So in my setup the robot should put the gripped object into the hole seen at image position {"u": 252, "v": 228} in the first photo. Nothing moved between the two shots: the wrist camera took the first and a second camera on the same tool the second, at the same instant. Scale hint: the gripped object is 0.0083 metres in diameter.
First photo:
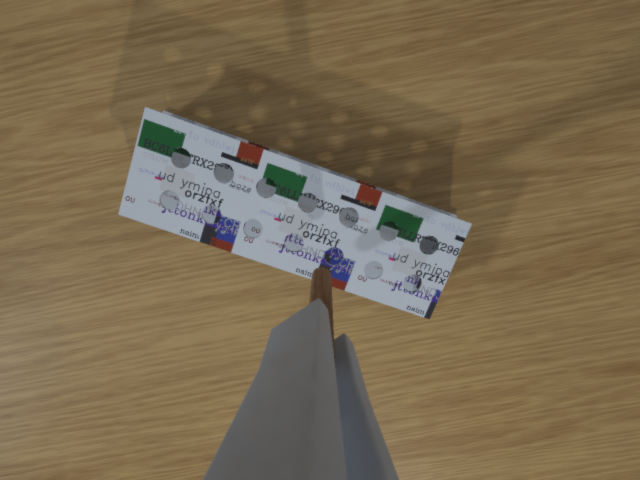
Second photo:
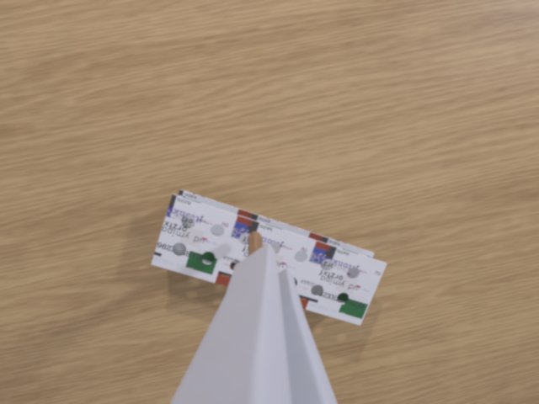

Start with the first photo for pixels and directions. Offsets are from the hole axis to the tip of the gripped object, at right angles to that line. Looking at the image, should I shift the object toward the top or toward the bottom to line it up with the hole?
Shift it toward the top of the image.

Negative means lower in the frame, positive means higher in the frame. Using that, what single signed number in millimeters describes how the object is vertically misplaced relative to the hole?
-17.8 mm

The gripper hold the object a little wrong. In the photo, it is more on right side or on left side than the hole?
Right side

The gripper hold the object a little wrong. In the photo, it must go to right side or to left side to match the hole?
Left side
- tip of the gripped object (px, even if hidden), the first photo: [321, 275]
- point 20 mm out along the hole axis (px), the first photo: [245, 238]
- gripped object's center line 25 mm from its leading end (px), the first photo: [320, 297]
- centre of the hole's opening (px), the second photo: [300, 257]
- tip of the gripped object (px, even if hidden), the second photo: [254, 237]
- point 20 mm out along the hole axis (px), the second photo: [306, 269]
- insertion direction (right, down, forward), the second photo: [-0.07, -0.18, 0.98]
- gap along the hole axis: 12.6 mm
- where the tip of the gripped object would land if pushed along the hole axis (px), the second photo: [254, 231]
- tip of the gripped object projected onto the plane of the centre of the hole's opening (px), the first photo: [321, 267]
